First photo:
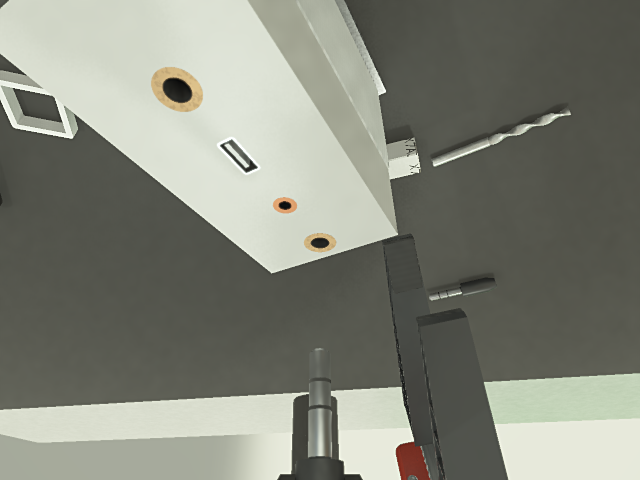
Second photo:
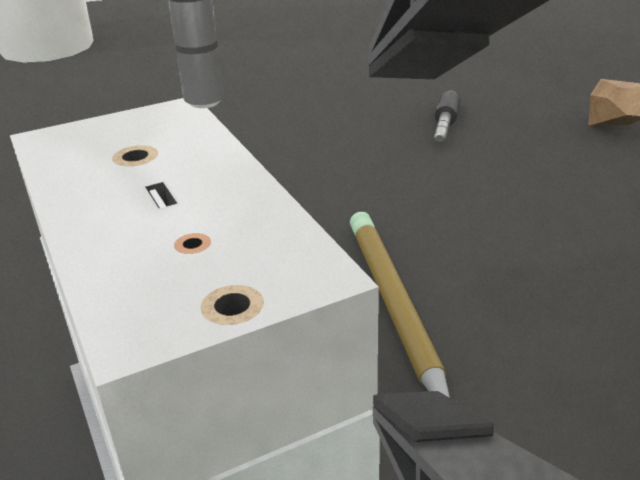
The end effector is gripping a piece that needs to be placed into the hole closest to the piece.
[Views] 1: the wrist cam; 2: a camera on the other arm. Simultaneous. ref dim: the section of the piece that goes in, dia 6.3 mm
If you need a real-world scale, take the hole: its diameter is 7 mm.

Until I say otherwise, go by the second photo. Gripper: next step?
It's lined up and straight, so slide it straight in.
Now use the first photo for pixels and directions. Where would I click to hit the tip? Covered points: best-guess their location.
(320, 350)
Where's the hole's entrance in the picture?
(320, 242)
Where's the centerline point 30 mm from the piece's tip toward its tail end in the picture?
(320, 461)
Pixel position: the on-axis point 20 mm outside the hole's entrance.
(320, 290)
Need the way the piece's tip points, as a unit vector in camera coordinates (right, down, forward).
[0.00, -0.80, 0.59]
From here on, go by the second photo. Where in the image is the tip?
(204, 102)
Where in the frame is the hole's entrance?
(232, 304)
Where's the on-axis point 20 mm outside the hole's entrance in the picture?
(220, 215)
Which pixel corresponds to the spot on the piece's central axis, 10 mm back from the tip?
(195, 40)
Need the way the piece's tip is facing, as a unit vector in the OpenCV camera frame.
[0.03, 0.82, 0.57]
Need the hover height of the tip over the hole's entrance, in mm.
41.1 mm
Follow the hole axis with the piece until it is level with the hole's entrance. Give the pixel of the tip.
(232, 304)
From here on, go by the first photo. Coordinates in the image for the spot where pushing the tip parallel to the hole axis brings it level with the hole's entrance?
(320, 242)
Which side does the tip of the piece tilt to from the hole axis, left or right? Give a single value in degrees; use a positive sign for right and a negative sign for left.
0
